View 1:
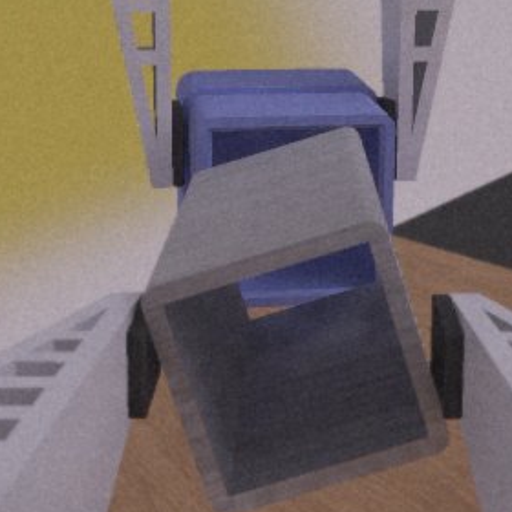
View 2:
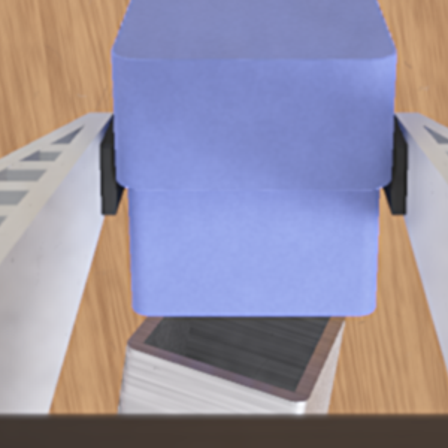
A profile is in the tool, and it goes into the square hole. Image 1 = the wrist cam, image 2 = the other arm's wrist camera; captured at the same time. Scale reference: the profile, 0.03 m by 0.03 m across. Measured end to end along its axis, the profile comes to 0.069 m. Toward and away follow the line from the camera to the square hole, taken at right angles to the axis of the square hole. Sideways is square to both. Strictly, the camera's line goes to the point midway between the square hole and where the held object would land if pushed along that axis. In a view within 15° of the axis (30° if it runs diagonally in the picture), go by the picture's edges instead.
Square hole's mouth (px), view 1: [296, 212]
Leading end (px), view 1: [297, 231]
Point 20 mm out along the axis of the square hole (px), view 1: [314, 245]
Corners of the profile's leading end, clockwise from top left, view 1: [187, 175], [355, 123], [406, 286], [241, 336]
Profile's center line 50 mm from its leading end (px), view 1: [297, 321]
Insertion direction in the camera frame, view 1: [-0.17, -0.23, 0.96]
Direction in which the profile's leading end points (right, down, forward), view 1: [-0.02, -0.17, 0.98]
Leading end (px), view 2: [242, 328]
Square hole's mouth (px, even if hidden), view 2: [253, 250]
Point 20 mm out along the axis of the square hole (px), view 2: [253, 355]
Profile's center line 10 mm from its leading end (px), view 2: [233, 380]
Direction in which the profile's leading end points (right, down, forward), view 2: [0.15, -0.96, -0.24]
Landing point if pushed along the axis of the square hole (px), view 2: [241, 253]
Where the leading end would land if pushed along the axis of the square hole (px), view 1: [286, 208]

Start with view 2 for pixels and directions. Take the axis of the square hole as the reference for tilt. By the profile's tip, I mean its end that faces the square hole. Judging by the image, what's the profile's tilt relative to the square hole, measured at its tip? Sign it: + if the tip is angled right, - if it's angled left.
8.6°

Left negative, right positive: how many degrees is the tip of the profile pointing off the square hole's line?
8.6°

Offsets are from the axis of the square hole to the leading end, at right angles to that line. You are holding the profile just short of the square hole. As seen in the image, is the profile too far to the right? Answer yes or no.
No

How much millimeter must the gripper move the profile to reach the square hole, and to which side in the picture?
2.0 mm to the right

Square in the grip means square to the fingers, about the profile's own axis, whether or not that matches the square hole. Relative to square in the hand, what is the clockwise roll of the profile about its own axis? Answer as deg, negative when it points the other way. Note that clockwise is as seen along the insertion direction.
-17.7

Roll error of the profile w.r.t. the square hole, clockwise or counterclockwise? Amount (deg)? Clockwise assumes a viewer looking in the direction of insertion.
Counterclockwise, 17.7°

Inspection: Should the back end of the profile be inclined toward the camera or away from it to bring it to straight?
The back end should be inclined 3.3° away from the camera.

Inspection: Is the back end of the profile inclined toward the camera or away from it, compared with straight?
The back end is inclined 3.3° toward the camera.

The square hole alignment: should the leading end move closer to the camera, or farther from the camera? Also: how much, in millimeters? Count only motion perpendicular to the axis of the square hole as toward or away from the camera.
Farther, 0.8 mm

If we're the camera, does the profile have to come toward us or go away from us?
away from us

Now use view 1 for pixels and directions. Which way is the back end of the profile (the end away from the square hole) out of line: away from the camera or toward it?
Toward it

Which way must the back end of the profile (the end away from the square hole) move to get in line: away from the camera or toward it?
Away from the camera
